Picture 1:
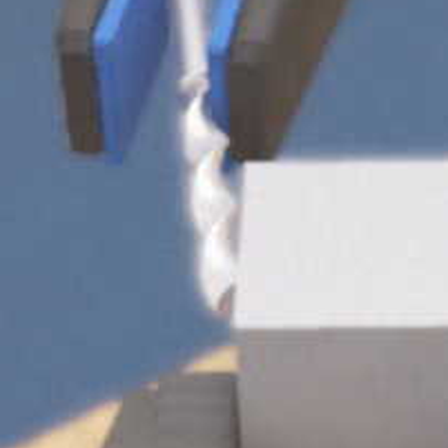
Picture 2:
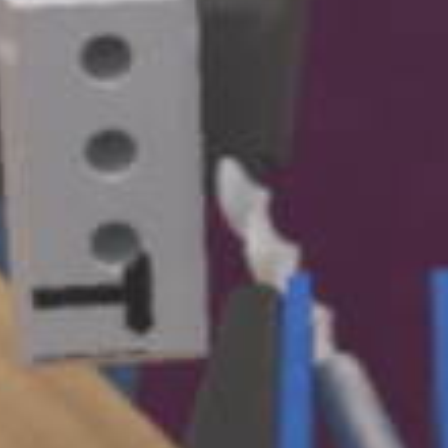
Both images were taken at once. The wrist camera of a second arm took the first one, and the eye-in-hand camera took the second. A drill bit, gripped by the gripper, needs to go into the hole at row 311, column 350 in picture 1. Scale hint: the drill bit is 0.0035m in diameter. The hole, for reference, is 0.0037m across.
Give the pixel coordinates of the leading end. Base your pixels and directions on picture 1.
(229, 301)
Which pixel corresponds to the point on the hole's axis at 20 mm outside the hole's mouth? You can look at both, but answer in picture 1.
(350, 150)
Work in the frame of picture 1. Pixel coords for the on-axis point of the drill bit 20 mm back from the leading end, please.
(206, 147)
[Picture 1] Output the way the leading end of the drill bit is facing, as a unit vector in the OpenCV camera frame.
[0.13, 0.65, -0.75]
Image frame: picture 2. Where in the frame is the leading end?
(234, 177)
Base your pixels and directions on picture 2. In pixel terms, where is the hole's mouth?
(111, 154)
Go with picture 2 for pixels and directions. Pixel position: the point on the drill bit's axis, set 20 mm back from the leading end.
(301, 311)
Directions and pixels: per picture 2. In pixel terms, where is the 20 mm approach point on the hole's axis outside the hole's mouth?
(124, 288)
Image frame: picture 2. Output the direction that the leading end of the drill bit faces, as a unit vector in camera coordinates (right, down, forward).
[-0.25, -0.41, 0.88]
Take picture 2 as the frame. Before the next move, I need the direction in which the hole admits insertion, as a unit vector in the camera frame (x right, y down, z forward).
[-0.11, -0.42, 0.90]
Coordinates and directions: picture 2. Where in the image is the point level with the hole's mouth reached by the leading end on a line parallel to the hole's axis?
(231, 161)
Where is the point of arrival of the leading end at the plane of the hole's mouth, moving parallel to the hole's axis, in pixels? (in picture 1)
(227, 325)
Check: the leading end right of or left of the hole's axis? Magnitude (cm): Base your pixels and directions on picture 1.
0.9 cm left
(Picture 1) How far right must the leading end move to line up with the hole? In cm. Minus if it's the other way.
+0.9
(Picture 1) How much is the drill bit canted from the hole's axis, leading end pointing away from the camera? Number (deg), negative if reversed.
-1
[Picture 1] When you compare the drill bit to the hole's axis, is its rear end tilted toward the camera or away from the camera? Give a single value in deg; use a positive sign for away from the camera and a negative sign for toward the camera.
+1
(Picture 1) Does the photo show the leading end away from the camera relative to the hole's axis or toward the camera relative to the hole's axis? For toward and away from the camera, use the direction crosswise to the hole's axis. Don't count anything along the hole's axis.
Away
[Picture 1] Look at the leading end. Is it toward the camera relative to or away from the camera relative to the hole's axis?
Away
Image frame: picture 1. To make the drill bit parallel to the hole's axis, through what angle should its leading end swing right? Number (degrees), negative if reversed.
-8
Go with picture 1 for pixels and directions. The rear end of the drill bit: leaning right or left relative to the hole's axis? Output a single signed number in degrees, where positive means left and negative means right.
+8
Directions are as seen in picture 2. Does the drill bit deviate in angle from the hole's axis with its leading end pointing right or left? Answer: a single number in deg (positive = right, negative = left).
-8
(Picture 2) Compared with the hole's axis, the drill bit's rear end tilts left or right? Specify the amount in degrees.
8° right
